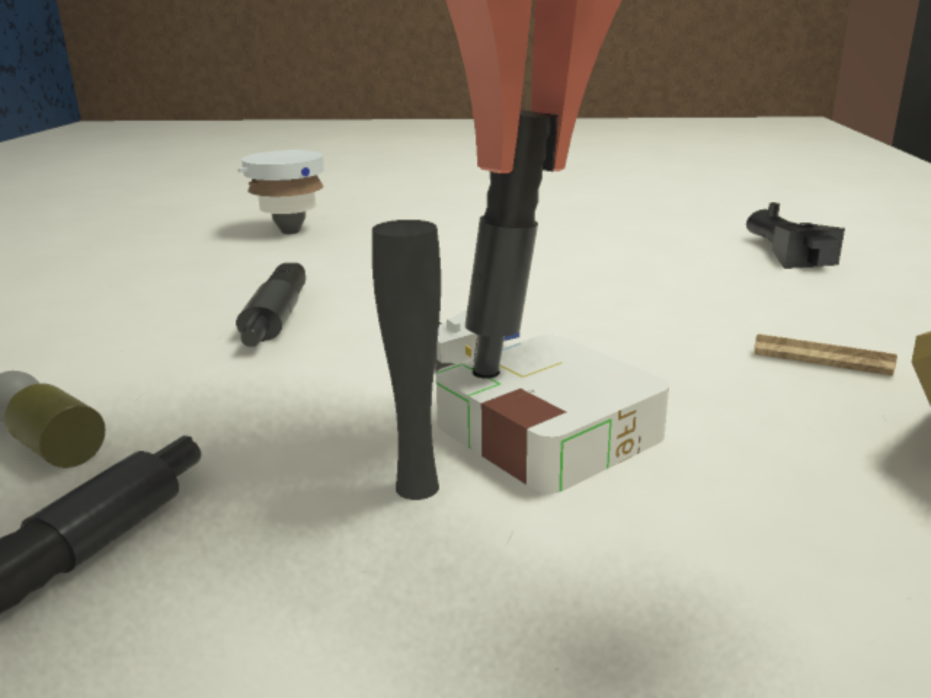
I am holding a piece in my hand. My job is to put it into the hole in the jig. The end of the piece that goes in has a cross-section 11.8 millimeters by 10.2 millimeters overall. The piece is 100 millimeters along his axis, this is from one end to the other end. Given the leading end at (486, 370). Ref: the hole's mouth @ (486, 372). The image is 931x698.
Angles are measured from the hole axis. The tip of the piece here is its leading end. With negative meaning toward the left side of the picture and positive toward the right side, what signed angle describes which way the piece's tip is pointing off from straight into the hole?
-8°

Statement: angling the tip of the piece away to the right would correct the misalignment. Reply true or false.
true

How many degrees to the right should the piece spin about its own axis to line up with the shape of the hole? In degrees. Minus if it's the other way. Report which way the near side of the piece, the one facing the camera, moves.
0

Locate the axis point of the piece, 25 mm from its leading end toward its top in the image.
(495, 312)

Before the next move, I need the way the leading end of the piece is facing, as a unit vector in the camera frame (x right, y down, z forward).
[-0.13, 0.91, 0.40]

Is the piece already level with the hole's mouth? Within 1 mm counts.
Yes

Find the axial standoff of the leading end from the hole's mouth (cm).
0.07

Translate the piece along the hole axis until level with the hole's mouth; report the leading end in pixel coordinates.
(486, 372)
